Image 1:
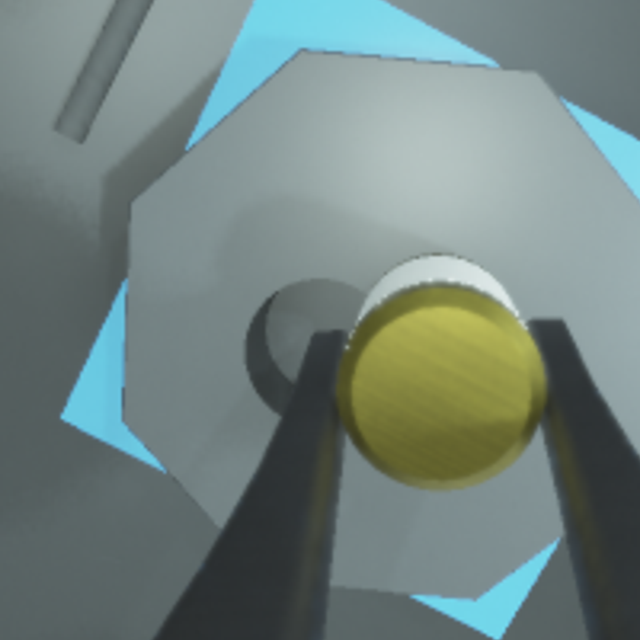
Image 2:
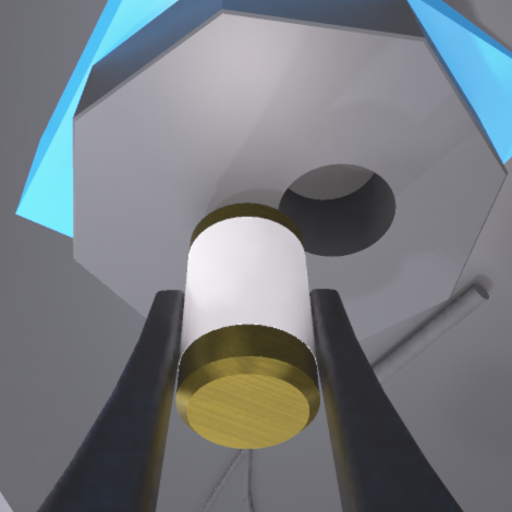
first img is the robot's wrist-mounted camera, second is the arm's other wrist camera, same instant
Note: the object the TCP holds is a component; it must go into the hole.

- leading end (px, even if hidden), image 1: (437, 328)
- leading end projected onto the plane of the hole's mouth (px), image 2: (246, 228)
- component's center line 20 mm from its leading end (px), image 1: (438, 352)
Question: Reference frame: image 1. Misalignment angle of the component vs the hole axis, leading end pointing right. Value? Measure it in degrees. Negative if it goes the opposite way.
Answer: 0.0
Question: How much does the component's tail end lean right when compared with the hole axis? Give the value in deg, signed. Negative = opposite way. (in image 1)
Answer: 0.0
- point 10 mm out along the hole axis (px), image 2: (341, 241)
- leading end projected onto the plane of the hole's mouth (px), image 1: (436, 323)
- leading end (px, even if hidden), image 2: (246, 242)
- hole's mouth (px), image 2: (336, 212)
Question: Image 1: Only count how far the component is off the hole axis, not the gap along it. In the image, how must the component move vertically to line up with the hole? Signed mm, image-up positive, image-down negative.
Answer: -5.6 mm
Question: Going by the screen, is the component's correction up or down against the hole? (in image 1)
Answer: The correction is down on the screen.
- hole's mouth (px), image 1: (320, 354)
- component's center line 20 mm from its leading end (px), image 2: (247, 307)
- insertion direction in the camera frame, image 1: [0.04, -0.20, 0.98]
